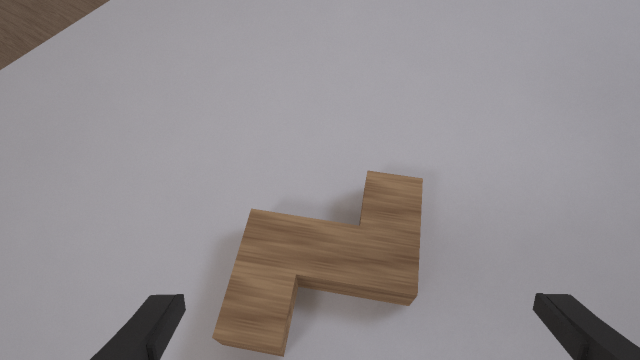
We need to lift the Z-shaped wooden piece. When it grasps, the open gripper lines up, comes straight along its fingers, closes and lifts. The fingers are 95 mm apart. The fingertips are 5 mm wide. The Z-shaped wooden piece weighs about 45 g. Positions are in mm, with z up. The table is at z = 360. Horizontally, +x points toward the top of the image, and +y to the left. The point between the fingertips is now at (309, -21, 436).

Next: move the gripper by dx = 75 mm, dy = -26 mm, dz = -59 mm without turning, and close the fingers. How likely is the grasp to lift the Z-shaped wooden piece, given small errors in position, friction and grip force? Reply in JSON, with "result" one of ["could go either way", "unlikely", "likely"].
{"result": "likely"}
